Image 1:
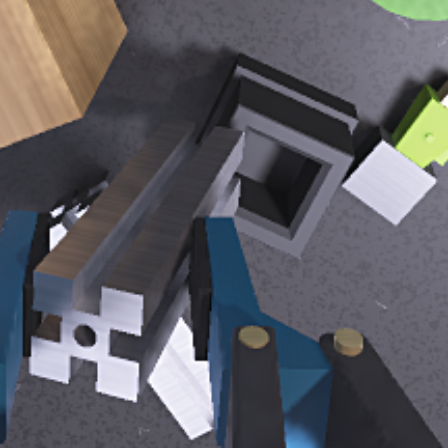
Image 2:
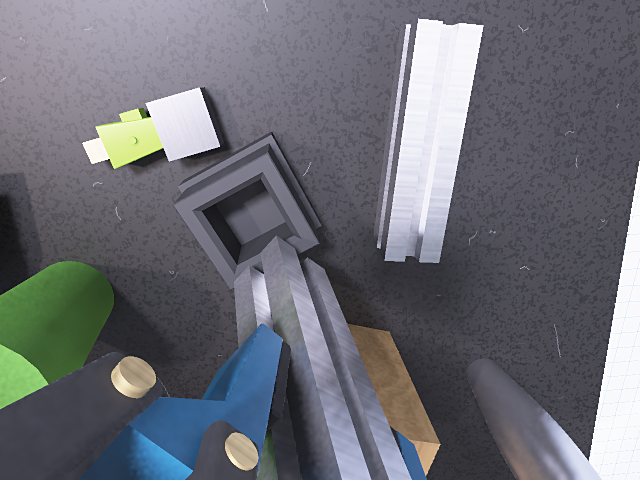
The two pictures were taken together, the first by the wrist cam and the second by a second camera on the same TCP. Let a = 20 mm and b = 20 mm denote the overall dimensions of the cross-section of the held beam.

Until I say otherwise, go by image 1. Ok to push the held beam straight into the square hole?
Not yet. Swing the held beam's tail end 11° right, pivoting on its tip. Twist it 21° clockwise, as seen from its tail end. Move the held beam 17.3 mm right and 5.4 mm to the far side. Then push it straight in.
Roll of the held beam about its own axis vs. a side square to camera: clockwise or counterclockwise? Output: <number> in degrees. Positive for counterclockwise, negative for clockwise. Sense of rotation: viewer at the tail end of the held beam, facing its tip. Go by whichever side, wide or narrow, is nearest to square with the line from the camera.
27
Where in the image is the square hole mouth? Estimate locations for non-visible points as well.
[269, 183]
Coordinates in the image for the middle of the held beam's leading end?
[202, 161]
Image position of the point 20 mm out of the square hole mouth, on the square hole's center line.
[268, 224]
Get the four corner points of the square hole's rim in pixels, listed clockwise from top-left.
[249, 133], [323, 167], [288, 232], [216, 199]
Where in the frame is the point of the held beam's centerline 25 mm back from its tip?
[173, 204]
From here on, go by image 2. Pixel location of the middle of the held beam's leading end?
[279, 275]
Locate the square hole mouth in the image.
[248, 225]
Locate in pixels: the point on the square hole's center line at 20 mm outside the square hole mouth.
[243, 248]
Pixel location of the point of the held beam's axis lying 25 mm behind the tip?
[292, 327]
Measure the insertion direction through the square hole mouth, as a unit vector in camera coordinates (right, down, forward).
[-0.09, -0.34, 0.93]
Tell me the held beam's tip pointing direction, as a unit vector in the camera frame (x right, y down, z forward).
[-0.21, -0.47, 0.86]
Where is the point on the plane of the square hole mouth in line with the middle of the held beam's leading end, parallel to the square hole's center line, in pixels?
[279, 271]
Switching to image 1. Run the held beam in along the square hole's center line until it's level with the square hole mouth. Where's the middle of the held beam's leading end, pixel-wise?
[203, 156]
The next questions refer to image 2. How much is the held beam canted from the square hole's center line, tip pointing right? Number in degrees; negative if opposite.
-8
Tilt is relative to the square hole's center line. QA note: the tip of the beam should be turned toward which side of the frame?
Right
